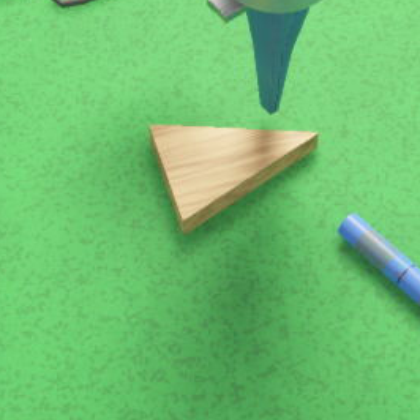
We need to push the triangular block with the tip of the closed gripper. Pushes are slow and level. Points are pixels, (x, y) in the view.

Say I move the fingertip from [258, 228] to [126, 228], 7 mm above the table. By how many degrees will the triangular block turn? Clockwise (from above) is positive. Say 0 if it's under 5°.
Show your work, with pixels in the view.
In the view, it goes mostly left.
The center of mass is at [217, 165].
The push's line passes below the center of mass.
Pushing left, below the center of mass, turns it clockwise.
Answer: 12
